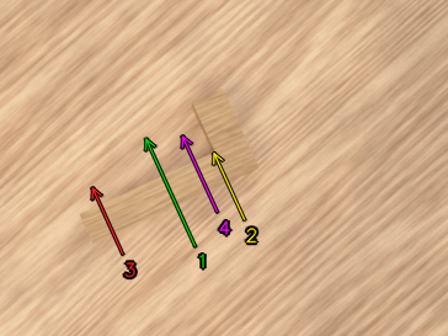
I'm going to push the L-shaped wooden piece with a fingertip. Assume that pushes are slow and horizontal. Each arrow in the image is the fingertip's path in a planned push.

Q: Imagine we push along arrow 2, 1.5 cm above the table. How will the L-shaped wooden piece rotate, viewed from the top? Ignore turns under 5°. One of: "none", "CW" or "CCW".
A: CCW
